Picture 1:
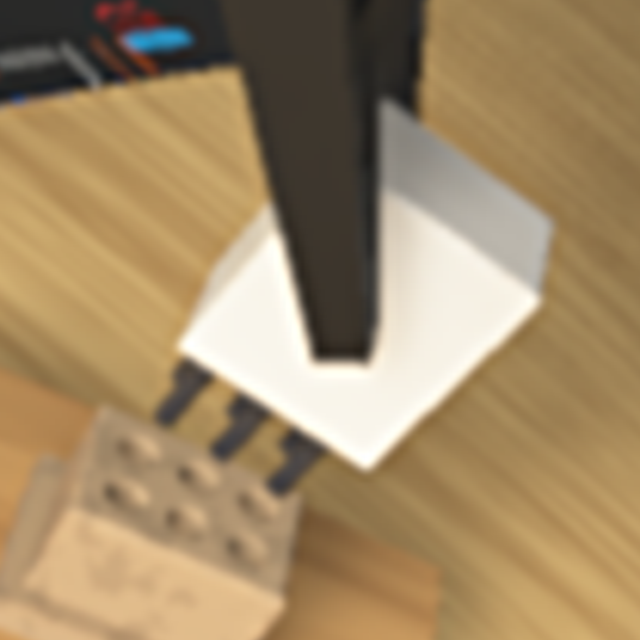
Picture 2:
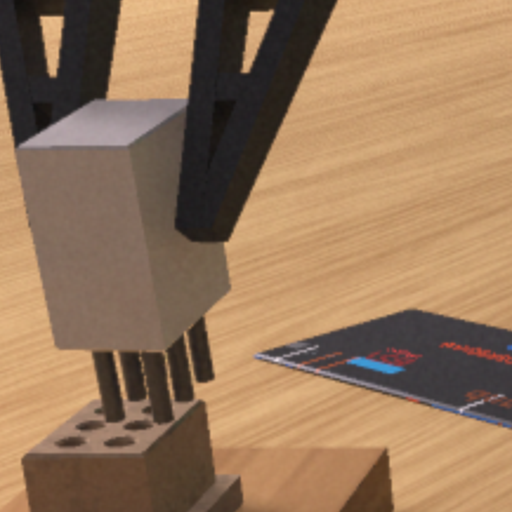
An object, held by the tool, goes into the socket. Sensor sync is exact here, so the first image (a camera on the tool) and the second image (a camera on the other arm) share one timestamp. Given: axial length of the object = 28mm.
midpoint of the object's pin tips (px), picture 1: (227, 433)
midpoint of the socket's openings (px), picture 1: (193, 500)
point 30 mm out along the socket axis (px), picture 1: (397, 216)
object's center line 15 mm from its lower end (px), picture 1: (341, 309)
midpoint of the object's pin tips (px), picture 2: (161, 398)
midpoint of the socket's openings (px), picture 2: (116, 425)
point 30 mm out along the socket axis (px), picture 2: (71, 125)
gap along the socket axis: 2.9 mm
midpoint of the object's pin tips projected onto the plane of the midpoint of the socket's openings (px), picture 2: (165, 426)
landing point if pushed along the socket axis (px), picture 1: (210, 457)
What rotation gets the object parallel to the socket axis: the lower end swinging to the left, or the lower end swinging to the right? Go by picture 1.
right
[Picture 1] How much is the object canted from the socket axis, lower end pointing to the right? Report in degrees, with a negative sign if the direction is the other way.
-6
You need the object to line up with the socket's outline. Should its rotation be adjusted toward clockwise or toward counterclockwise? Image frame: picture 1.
It should be adjusted toward counterclockwise.
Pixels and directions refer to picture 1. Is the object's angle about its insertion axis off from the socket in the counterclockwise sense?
No.
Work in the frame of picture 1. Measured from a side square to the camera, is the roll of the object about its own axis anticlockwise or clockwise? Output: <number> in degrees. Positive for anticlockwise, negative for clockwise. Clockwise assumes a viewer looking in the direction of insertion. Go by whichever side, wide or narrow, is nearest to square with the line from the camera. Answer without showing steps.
13
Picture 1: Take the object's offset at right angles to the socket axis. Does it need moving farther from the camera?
No.
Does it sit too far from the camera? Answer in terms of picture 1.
Yes.
